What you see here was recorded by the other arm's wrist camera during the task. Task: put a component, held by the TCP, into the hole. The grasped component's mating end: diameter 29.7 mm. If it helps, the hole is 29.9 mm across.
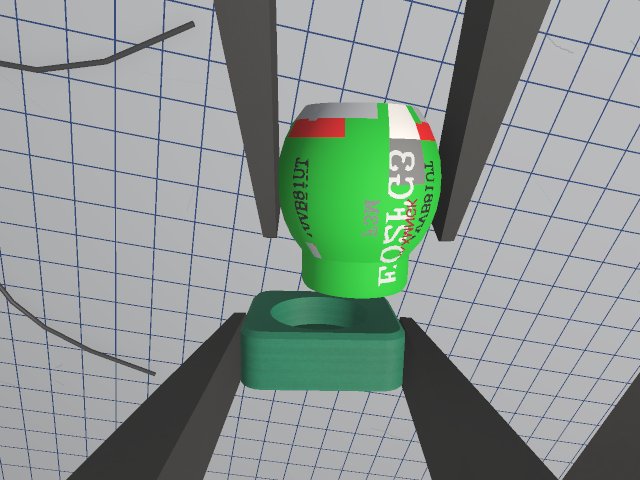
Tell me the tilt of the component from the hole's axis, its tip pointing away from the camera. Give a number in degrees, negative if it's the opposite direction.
1
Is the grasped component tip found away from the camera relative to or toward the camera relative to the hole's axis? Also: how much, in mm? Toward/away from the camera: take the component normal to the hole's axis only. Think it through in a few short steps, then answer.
Tip at (353, 282), hole at (320, 311)
Gap along the axis ≈ 11.4 mm
Pushed straight in, it lands at (352, 320)
Its miss has a component of 7.9 px toward the camera
Scale that way ≈ 1.14 px/mm
Offset = 7.9 / 1.14 = 6.9 mm
So: Toward, 6.9 mm
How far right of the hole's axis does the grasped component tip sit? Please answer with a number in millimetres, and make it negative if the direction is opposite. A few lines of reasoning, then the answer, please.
Tip at (353, 282), hole at (320, 311)
Gap along the axis ≈ 11.4 mm
Pushed straight in, it lands at (352, 320)
Its miss has a component of 32.7 px right
Scale that way ≈ 3.38 px/mm
Offset = 32.7 / 3.38 = 9.7 mm
So: 9.7
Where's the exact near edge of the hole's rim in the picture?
(317, 329)
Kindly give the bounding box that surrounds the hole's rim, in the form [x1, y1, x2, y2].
[270, 296, 369, 329]
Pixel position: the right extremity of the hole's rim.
(369, 313)
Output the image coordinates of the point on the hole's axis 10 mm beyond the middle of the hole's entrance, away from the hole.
(320, 279)
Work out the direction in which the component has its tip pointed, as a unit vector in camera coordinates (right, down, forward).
[-0.03, 0.98, 0.20]
